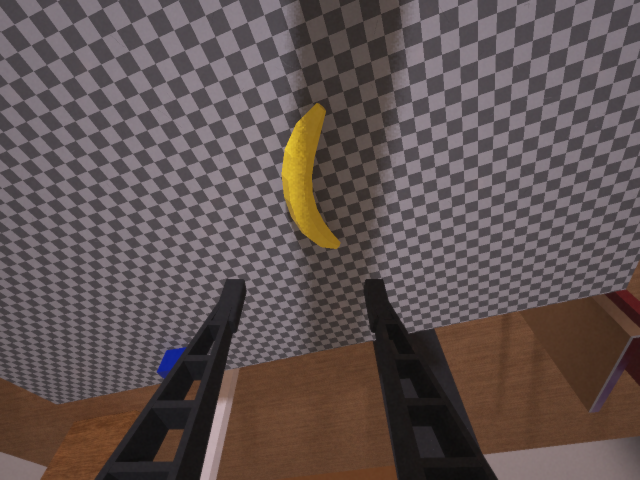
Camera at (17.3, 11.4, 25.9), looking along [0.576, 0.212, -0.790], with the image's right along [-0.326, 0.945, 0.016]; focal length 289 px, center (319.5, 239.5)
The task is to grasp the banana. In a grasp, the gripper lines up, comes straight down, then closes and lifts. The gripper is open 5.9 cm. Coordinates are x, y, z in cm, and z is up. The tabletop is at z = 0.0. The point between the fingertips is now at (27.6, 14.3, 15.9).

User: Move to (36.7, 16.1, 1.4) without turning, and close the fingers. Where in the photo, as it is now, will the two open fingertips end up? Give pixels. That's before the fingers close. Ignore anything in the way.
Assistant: (272, 245) and (326, 246)

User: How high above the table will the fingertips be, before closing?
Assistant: 1.4 cm

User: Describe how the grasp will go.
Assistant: A finger hits the banana on the way in.

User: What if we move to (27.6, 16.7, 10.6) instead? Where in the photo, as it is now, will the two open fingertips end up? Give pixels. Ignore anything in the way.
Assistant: (297, 233) and (386, 233)

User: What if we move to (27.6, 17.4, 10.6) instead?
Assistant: (307, 236) and (395, 236)

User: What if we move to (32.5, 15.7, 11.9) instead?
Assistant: (263, 293) and (345, 293)

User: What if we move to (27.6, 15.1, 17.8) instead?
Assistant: (255, 319) and (385, 319)
